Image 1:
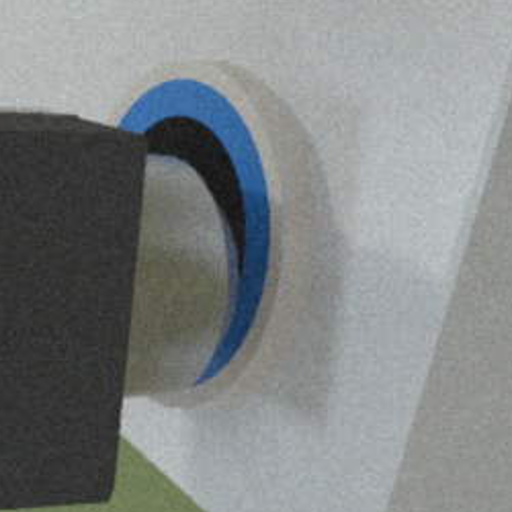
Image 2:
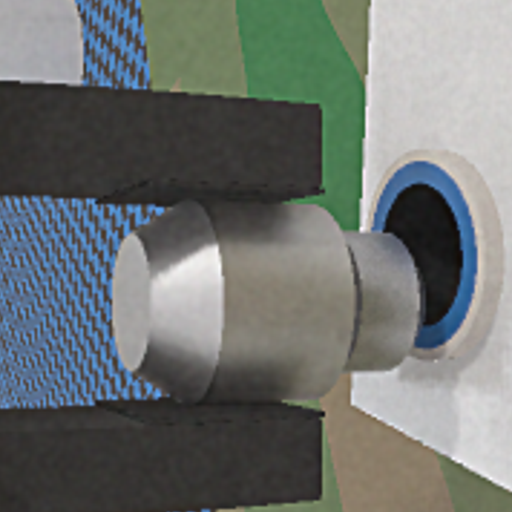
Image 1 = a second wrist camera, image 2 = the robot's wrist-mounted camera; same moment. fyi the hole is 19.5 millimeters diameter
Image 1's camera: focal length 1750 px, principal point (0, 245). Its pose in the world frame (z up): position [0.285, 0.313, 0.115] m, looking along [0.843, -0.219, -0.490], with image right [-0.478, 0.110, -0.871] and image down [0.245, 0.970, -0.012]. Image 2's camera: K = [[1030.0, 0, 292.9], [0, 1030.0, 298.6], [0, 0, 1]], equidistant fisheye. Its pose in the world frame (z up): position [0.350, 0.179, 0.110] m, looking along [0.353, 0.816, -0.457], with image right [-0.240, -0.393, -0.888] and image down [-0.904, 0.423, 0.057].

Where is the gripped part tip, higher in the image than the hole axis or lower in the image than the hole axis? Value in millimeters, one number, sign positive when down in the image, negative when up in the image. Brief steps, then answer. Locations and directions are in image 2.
Leading end at (399, 302), hole at (419, 255)
Gap along the axis ≈ 2.2 mm
Pushed straight in, it lands at (413, 301)
Its miss has a component of 45.5 px down in the image
Scale that way ≈ 7.38 px/mm
Offset = 45.5 / 7.38 = 6.2 mm
Answer: 6.2
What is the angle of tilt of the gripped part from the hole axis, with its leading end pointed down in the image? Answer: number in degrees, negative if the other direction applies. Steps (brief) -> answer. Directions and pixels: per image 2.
Leading end at (399, 302)
30 mm back along its center line: (190, 302)
If it were straight, that would be at (192, 316)
The difference has a component of 14.1 px up in the image
At about 8.17 px/mm, that's 14.1 / 8.17 = 1.7 mm
Its tail end leans asin(1.7 / 30) = 3° that way, so its leading end points down in the image
Answer: 3
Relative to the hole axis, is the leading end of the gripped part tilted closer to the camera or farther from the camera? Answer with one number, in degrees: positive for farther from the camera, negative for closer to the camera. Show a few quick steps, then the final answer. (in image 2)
Leading end at (399, 302)
30 mm back along its center line: (190, 302)
If it were straight, that would be at (192, 316)
The difference has a component of 2.0 px farther from the camera
At about 3.0 px/mm, that's 2.0 / 3.0 = 0.7 mm
Its tail end leans asin(0.7 / 30) = 1° that way, so its leading end points closer to the camera
Answer: -1
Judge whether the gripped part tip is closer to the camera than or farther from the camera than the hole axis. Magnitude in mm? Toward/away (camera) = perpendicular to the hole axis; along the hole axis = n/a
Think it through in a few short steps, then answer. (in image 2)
Image 2: leading end at (399, 302), hole at (419, 255)
Image 1: leading end at (191, 275), hole at (173, 233)
Let g be the gap along the axis, d the offset away from image 2's camera, and s the offset downward in image 2
s ≈ 6.2 mm
In image 2 it looks 3.0 mm out along the axis: 0.83 g + 0.56 d - 0.02 s = 3.0
In image 1 it looks 3.2 mm across the axis (down is positive): 0.99 d + 0.16 s = 3.2
Solving: g = 2.3 mm, d = 2.2 mm
Answer: farther, 2.2 mm
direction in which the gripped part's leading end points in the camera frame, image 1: [0.90, 0.00, 0.44]
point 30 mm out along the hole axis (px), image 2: (214, 264)
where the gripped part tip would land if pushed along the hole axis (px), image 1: (214, 275)
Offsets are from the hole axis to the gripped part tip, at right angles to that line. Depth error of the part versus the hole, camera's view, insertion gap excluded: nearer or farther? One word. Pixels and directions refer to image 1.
nearer
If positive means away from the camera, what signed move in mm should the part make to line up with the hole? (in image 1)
+5.7 mm
